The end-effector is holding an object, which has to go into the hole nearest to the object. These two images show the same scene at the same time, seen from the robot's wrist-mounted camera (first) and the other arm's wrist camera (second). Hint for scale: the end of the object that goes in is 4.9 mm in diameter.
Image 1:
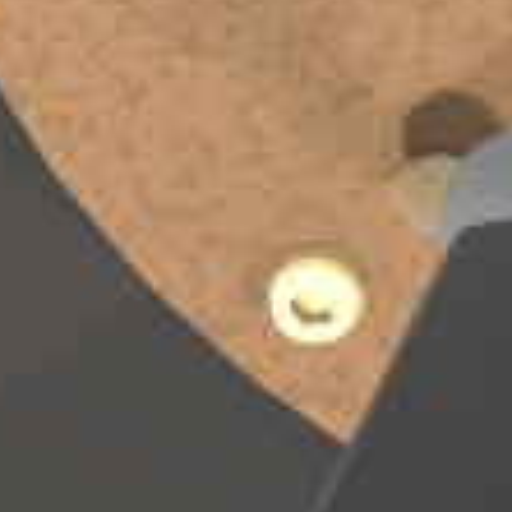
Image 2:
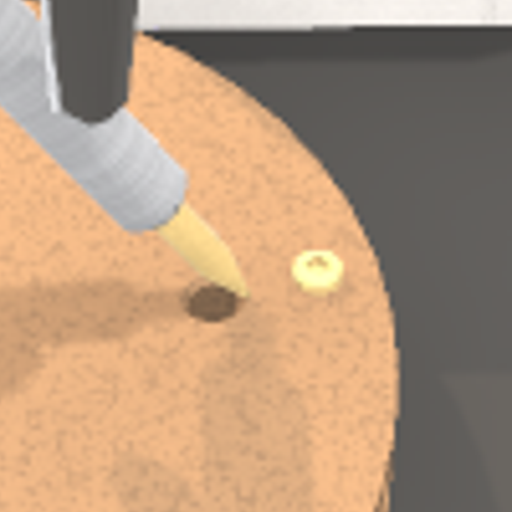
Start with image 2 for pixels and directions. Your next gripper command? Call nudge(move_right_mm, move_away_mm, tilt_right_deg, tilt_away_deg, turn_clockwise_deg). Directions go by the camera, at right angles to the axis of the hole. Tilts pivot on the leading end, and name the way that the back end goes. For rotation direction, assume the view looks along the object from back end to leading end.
nudge(-4.2, 0.1, 34, -3, 0)
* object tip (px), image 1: (392, 182)
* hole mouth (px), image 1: (445, 145)
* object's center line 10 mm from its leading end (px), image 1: (453, 199)
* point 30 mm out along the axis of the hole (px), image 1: (393, 388)
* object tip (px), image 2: (247, 295)
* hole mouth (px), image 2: (213, 298)
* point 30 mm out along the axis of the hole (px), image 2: (208, 116)
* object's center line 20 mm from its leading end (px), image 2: (150, 196)
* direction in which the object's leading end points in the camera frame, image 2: [0.63, 0.62, 0.46]
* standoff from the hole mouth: 0.4 mm
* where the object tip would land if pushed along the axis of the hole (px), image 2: (247, 297)
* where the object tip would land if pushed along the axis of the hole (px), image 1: (393, 180)

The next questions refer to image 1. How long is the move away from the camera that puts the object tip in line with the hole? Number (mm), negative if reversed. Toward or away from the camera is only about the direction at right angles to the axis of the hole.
-3.1

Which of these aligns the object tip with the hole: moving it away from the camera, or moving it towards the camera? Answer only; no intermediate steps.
towards
